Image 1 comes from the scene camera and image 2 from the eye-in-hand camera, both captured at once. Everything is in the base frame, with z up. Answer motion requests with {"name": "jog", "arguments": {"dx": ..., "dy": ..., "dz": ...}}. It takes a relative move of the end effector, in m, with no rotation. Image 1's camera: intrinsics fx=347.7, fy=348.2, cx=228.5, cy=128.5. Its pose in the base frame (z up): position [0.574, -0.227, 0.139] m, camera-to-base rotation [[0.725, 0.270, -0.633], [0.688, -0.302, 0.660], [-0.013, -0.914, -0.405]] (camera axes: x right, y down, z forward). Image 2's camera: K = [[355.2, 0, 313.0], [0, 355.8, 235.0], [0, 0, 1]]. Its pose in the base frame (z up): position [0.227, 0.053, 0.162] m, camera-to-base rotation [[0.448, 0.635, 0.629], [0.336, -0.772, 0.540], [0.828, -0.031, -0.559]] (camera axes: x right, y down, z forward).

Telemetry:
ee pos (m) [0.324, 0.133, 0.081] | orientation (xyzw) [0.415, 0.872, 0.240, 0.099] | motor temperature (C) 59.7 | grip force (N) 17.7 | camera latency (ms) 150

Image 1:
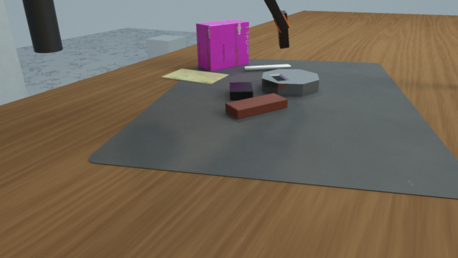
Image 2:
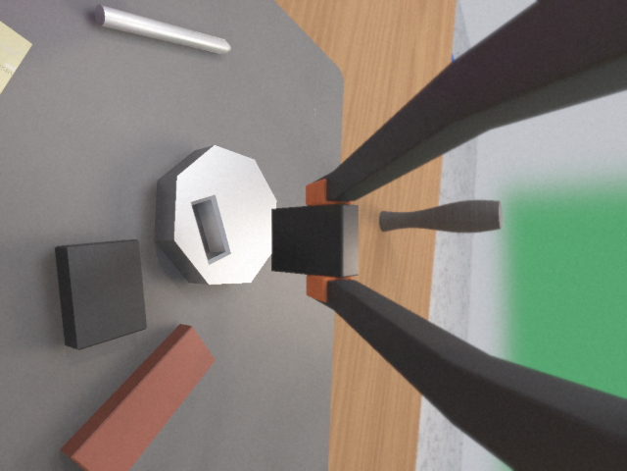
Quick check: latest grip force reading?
17.7 N

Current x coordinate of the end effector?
0.324

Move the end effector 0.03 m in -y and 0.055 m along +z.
{"name": "jog", "arguments": {"dx": 0.000, "dy": -0.030, "dz": 0.055}}
